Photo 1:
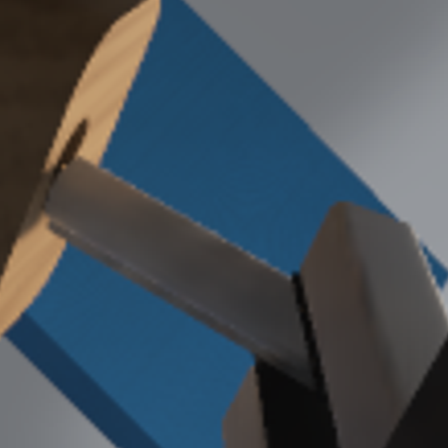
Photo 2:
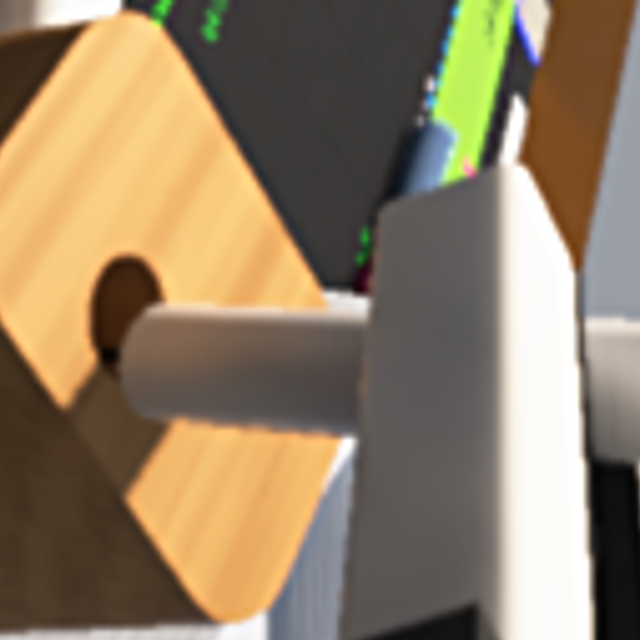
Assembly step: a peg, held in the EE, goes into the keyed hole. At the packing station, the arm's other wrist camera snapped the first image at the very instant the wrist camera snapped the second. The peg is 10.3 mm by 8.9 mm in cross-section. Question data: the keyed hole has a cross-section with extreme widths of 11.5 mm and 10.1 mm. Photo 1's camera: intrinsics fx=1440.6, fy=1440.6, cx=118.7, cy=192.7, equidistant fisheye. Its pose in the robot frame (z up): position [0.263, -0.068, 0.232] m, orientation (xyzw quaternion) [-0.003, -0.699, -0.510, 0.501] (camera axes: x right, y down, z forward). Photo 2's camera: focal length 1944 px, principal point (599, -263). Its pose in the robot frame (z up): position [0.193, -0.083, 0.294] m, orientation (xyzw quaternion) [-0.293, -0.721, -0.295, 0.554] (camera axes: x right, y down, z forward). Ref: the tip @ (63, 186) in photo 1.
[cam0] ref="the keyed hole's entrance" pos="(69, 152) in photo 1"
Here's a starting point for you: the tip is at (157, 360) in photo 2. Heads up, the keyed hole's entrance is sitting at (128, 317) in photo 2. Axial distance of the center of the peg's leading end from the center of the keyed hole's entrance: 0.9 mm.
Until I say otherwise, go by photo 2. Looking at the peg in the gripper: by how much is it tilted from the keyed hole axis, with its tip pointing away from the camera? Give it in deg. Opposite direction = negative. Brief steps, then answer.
Tip at (157, 360)
30 mm back along its center line: (446, 378)
If it were straight, that would be at (482, 327)
The difference has a component of 32.6 px nearer to the camera
At about 6.63 px/mm, that's 32.6 / 6.63 = 4.9 mm
Its back end leans asin(4.9 / 30) = 9° that way, so its tip points further from the camera
Answer: +9

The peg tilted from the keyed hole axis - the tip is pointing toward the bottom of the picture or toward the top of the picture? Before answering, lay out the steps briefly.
Tip at (157, 360)
30 mm back along its center line: (446, 378)
If it were straight, that would be at (482, 327)
The difference has a component of 45.6 px toward the bottom of the picture
At about 14.17 px/mm, that's 45.6 / 14.17 = 3.2 mm
Its back end leans asin(3.2 / 30) = 6° that way, so its tip points toward the top of the picture
Answer: Up
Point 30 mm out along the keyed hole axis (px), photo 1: (285, 261)
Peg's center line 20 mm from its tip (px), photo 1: (195, 264)
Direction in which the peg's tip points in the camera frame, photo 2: [-0.82, 0.13, 0.55]
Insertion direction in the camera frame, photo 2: [-0.90, 0.21, 0.38]
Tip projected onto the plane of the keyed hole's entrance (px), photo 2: (148, 361)
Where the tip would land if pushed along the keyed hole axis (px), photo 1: (56, 182)

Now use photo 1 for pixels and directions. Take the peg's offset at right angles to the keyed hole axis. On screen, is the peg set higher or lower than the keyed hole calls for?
lower
